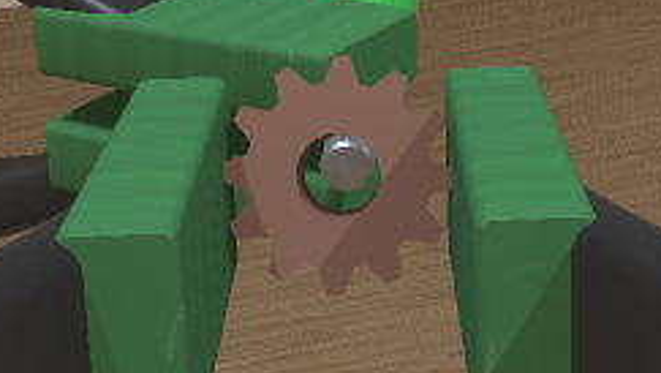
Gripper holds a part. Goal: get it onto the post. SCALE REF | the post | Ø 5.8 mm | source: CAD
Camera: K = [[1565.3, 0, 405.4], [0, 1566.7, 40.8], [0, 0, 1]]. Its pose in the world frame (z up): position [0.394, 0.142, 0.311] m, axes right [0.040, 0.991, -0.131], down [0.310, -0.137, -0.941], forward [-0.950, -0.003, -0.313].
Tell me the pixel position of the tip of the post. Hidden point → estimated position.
(346, 168)

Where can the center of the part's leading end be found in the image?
(342, 172)

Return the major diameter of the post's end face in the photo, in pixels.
46

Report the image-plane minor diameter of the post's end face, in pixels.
42

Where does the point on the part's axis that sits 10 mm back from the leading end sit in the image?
(340, 173)

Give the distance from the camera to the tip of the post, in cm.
16.7 cm

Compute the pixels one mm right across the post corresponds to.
9.4

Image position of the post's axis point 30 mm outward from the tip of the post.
(321, 298)

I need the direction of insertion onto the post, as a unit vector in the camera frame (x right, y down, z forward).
[0.04, -0.31, 0.95]

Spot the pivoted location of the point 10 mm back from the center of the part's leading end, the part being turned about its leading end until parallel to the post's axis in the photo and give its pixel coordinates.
(334, 212)

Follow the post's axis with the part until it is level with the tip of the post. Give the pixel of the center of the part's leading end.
(346, 154)

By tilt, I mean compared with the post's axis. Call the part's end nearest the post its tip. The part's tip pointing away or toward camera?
away

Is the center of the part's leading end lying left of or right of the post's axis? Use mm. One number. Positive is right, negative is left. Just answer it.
-0.3

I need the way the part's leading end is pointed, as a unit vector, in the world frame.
[-0.93, -0.03, -0.37]

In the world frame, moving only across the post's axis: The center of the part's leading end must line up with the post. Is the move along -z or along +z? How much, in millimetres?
1.5 mm -z

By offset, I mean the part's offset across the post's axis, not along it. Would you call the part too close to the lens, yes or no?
Yes

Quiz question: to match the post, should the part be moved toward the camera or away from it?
Away from it
